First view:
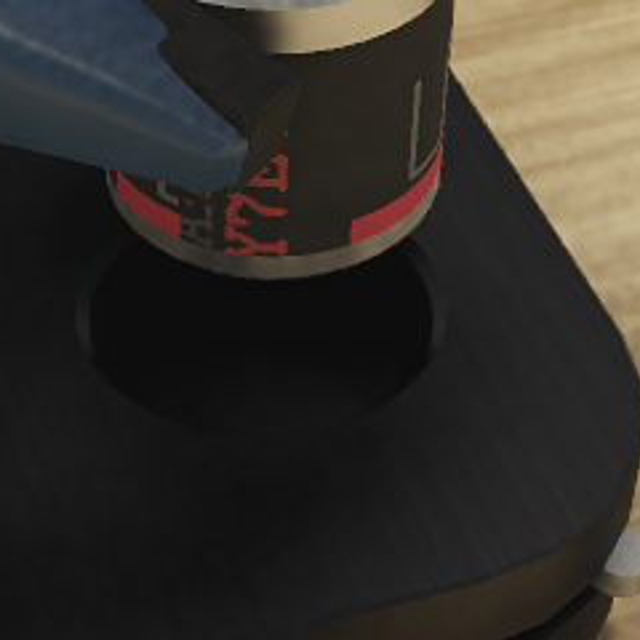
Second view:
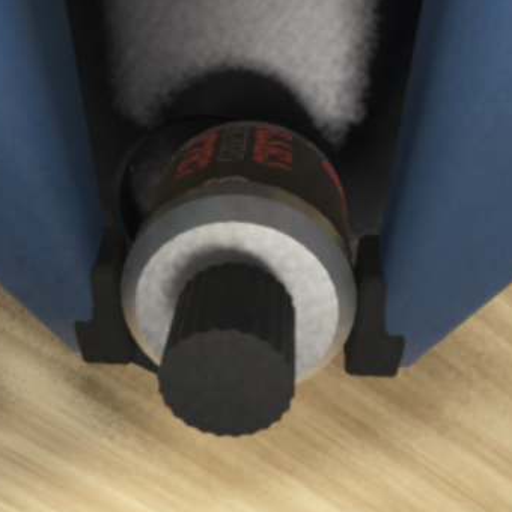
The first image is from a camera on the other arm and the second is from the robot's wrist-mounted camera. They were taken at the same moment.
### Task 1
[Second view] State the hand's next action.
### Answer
Move the held part 5.9 mm to the left and 4.3 mm away from the viewer. Then guide it straight in.
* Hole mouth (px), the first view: (261, 304)
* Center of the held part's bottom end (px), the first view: (272, 186)
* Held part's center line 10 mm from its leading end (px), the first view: (273, 78)
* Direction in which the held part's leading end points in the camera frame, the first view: [0.00, 0.62, 0.78]
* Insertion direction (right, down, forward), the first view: [0.00, 0.63, 0.77]
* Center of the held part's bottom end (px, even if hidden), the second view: (250, 208)
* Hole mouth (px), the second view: (207, 211)
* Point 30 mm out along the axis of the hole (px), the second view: (180, 323)
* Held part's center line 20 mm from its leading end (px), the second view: (240, 282)
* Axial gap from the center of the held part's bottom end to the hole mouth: 5.7 mm
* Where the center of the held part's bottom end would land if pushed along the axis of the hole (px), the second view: (252, 192)
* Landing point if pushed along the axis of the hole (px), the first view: (272, 243)
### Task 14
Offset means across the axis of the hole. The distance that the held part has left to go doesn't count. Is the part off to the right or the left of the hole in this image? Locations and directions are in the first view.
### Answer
The right
